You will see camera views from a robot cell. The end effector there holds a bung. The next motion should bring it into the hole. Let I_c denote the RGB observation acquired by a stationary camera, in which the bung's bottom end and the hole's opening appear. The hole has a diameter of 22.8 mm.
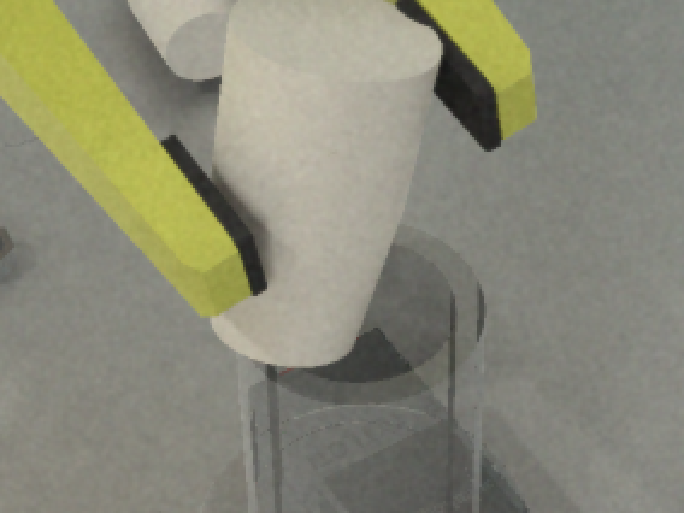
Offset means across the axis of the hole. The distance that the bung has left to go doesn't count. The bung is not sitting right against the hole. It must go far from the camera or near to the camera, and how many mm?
Far from the camera, by 5.9 mm.
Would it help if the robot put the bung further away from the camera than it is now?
Yes
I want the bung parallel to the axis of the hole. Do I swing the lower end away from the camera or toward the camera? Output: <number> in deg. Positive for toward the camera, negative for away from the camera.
-16
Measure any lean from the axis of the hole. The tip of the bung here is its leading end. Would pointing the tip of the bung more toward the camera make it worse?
Yes
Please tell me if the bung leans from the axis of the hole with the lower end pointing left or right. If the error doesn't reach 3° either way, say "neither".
left
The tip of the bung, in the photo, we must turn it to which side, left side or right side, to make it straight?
right
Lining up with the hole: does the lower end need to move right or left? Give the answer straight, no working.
right
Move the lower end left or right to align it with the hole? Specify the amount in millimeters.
right, 8.9 mm
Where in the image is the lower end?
(283,326)
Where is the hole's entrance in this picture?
(359,309)
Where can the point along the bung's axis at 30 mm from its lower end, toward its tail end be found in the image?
(324,94)
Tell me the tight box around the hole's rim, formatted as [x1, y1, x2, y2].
[263, 239, 455, 382]
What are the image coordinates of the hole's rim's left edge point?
(262,312)
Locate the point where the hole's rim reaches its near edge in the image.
(363,382)
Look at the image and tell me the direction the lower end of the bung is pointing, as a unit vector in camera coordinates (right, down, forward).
[-0.16, 0.86, 0.48]
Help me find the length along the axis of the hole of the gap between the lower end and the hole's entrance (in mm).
3.9 mm
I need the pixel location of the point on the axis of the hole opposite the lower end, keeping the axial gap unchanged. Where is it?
(358,286)
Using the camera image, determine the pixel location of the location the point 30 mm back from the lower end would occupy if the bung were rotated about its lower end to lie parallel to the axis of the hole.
(272,138)
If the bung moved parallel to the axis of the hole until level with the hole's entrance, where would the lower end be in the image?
(284,349)
